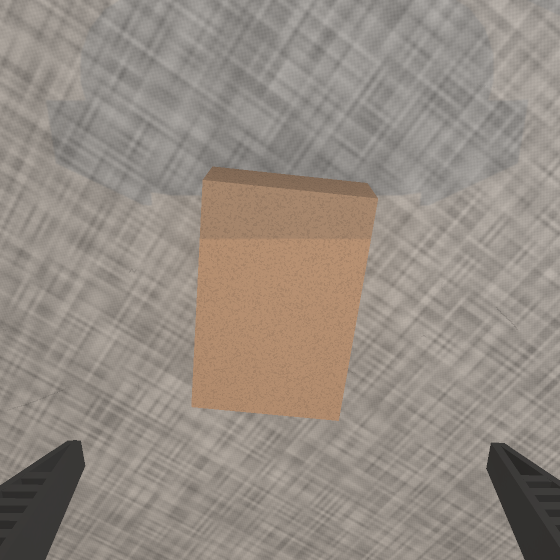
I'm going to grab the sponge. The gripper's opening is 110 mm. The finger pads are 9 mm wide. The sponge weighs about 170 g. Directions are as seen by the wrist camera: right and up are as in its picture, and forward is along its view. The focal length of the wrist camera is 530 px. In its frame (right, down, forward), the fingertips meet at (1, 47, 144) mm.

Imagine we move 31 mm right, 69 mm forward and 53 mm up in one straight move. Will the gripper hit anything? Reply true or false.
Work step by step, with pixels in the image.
Path of the gripper's tip: (285, 454) to (360, 266)
Height above the table: 119 mm to 35 mm
Nothing is in the way.
Answer: false
